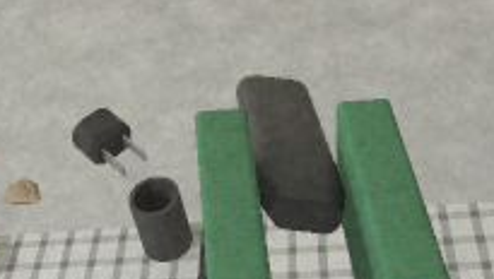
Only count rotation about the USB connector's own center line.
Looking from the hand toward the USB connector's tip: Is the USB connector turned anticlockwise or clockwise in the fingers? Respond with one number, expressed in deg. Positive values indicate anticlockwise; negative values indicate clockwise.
-11.4
